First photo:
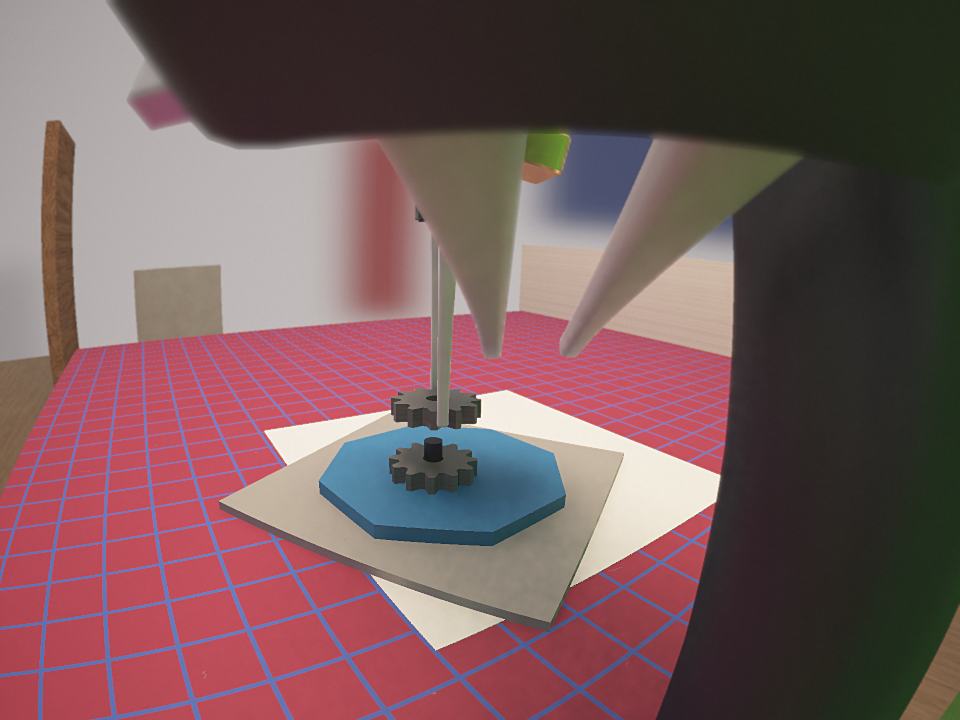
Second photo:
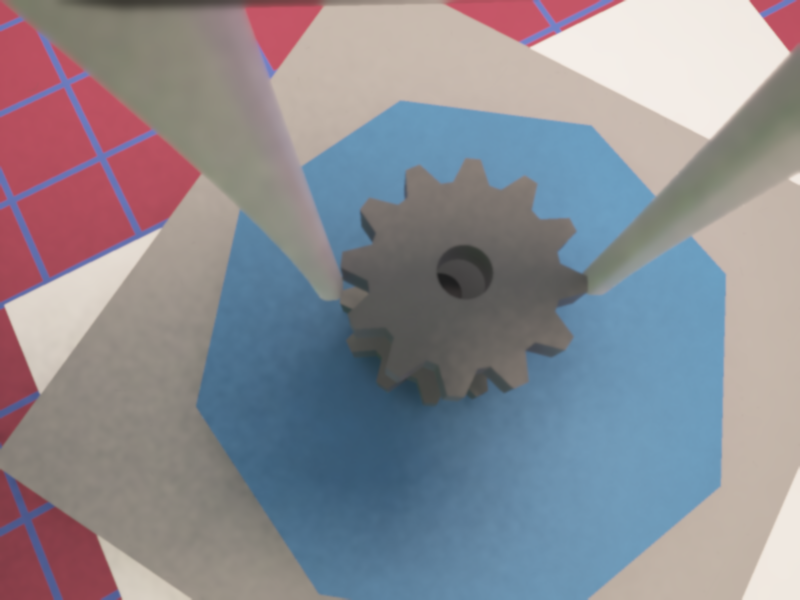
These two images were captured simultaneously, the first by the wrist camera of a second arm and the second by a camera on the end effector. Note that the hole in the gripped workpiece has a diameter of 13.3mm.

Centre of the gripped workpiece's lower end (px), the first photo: (436, 415)
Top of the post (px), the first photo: (433, 440)
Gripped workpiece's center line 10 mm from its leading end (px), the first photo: (436, 400)
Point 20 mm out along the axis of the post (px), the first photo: (433, 411)
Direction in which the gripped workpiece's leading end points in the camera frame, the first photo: [-0.04, 0.98, 0.19]
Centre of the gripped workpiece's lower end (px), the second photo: (458, 284)
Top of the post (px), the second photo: (440, 293)
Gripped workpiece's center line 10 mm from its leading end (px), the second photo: (463, 273)
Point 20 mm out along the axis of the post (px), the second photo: (445, 273)
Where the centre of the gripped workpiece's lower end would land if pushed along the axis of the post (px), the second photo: (453, 299)
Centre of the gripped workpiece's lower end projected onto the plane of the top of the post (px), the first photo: (435, 438)

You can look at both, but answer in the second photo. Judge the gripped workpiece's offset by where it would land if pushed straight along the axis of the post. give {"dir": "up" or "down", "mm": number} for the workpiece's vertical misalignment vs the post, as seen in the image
{"dir": "down", "mm": 2}

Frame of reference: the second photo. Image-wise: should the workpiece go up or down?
Up

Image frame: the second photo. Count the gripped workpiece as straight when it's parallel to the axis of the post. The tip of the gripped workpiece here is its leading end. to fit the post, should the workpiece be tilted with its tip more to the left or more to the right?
right

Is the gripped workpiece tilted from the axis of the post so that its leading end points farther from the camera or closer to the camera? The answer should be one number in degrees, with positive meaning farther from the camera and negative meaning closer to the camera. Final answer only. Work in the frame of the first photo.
-2

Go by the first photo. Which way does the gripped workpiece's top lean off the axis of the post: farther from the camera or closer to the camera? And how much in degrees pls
Farther, 2°
